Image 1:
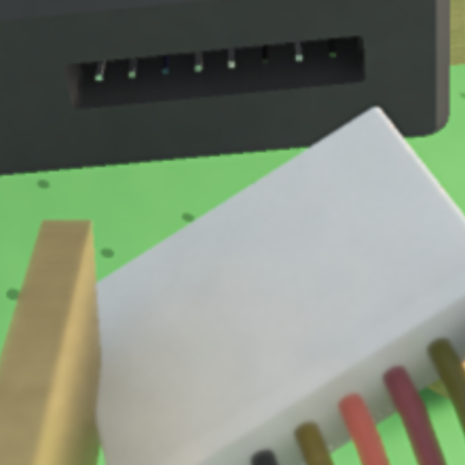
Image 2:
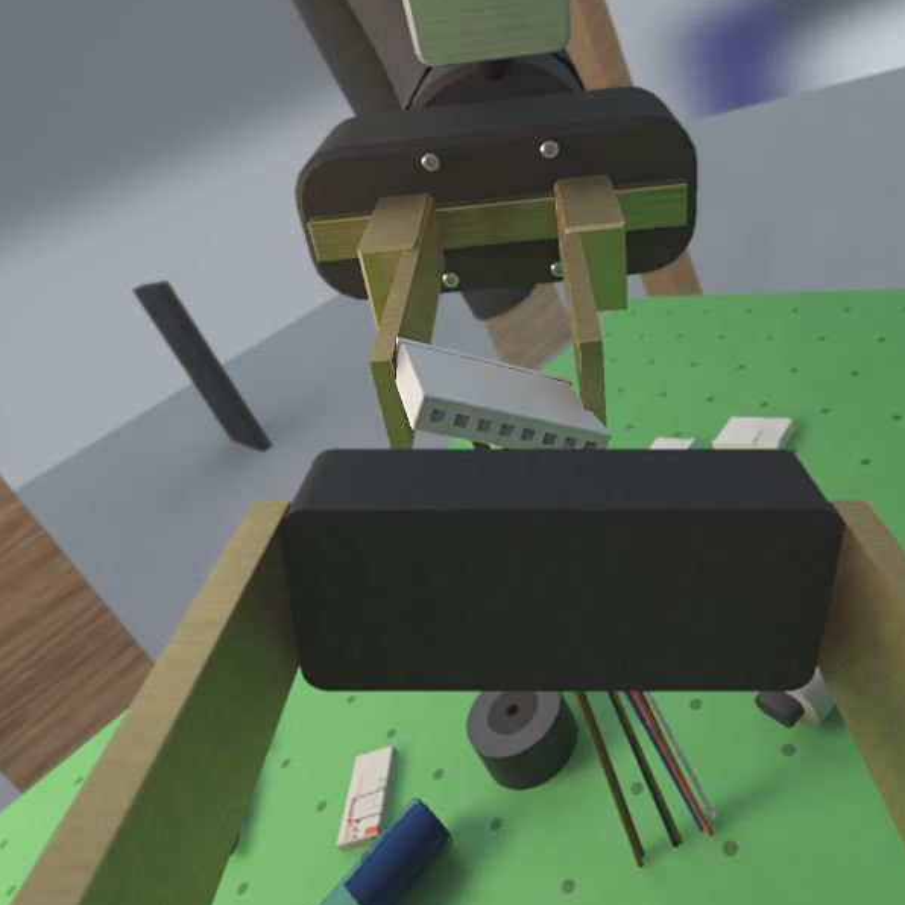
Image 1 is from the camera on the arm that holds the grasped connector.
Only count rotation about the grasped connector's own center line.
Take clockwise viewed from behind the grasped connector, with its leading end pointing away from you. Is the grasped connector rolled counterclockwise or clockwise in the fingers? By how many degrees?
counterclockwise, 27°

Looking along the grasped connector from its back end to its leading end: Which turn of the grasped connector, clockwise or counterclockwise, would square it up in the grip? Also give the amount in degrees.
clockwise, 27°
